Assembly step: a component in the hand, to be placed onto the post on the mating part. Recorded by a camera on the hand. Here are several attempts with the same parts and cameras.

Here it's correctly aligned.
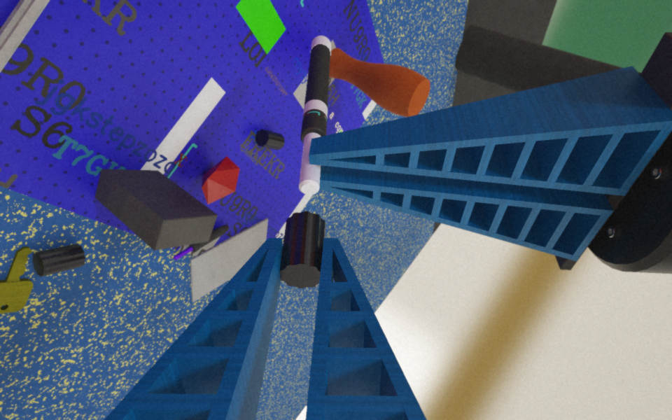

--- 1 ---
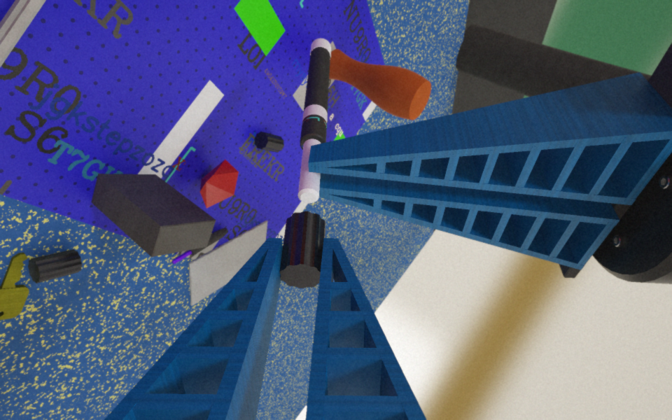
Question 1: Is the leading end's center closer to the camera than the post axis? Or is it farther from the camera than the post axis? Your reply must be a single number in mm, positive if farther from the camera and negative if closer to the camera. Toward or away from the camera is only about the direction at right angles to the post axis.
0.0
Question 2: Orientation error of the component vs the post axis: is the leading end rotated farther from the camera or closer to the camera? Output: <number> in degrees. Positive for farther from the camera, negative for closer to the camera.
0
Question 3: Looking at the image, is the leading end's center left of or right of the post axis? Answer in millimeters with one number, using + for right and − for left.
-0.1
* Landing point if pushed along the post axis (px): (308, 197)
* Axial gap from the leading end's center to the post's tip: 14.0 mm

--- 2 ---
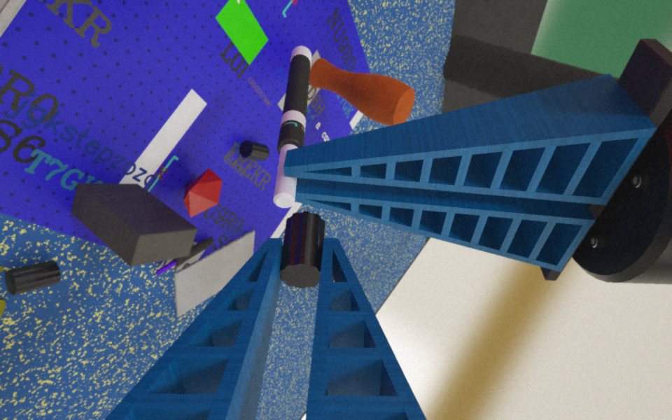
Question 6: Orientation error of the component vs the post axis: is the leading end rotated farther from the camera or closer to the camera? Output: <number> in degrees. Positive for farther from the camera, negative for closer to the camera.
-1
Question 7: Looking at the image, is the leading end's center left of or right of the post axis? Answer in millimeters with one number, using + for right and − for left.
9.4
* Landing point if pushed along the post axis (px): (307, 202)
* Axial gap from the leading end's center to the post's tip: 11.7 mm

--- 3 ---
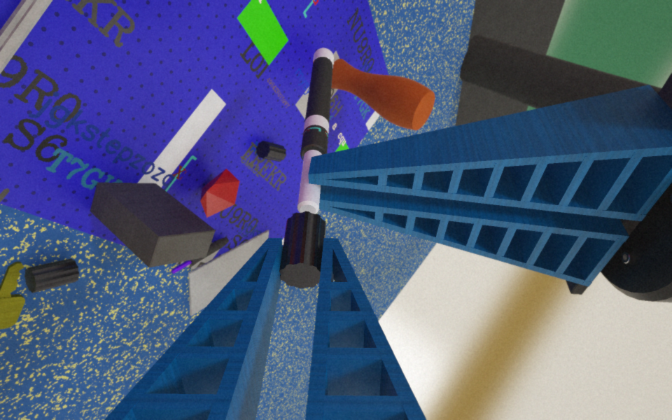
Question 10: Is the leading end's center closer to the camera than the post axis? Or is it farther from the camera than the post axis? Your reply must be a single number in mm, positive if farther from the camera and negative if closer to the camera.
0.0
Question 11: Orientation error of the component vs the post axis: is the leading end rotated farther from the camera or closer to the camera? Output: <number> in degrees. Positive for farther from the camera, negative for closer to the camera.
0
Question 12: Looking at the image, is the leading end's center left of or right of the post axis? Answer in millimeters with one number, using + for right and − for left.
0.0
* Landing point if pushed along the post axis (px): (307, 210)
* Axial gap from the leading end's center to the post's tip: 7.7 mm

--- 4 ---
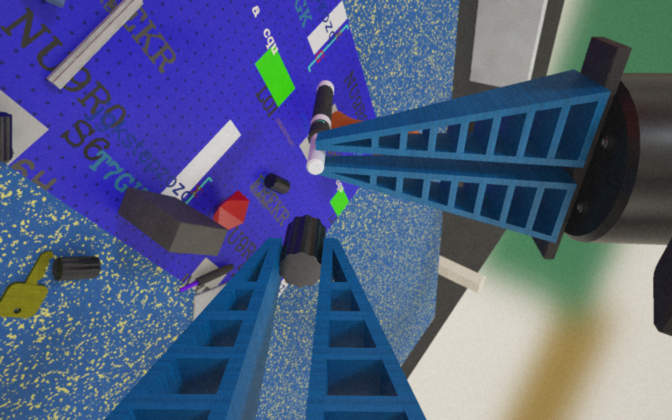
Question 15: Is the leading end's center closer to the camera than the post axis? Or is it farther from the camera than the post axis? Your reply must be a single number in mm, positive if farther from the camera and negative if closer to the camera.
2.7
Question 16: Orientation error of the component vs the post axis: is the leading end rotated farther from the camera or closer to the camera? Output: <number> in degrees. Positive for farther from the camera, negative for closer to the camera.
2
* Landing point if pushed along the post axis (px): (314, 172)
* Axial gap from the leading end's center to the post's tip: 48.4 mm

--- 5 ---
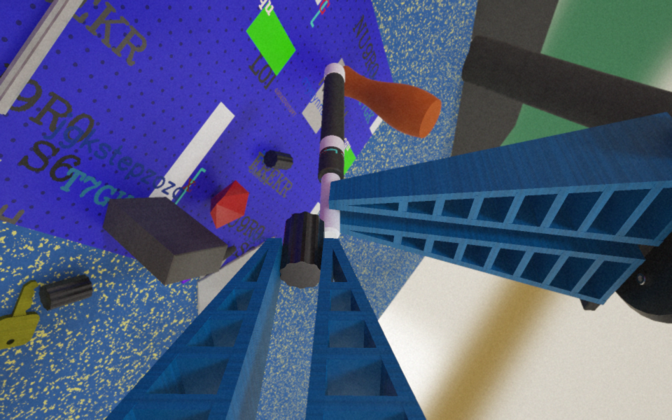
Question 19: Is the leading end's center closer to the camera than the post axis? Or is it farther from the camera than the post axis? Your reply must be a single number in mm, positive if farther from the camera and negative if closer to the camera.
-7.3
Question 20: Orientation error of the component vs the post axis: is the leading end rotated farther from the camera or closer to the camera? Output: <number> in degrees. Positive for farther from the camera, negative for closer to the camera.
3
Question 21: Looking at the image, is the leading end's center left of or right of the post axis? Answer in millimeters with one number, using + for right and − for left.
-9.5
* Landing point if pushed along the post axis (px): (305, 223)
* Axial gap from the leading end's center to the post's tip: 1.3 mm

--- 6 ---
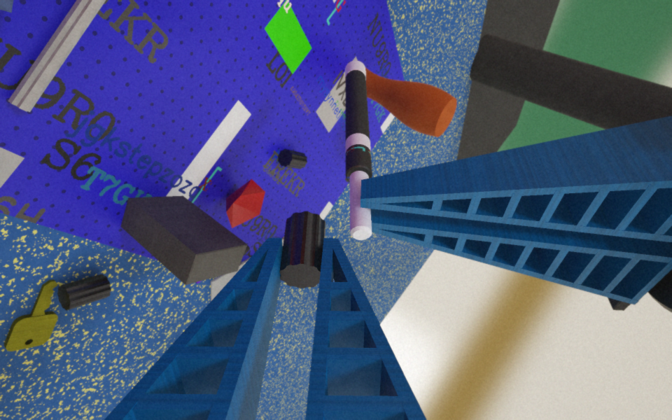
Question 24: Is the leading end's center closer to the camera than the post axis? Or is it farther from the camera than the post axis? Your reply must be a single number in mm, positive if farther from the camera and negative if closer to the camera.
-6.2
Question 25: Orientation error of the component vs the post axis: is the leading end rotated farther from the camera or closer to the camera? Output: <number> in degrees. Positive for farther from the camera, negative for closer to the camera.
0
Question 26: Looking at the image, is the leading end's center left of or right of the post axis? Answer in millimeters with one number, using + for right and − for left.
-21.5
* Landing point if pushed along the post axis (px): (306, 223)
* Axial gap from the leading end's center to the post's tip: 0.4 mm

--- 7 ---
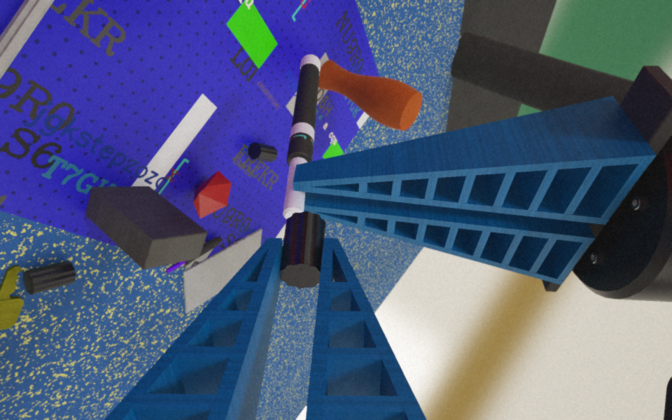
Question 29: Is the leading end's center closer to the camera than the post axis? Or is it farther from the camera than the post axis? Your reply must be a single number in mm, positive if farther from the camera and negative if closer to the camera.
-9.2
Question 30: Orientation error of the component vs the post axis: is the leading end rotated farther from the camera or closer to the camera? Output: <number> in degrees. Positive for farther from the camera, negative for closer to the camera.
0
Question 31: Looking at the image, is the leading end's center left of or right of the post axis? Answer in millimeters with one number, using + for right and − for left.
5.5
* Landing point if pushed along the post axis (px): (307, 202)
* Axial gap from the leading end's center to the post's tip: 11.5 mm
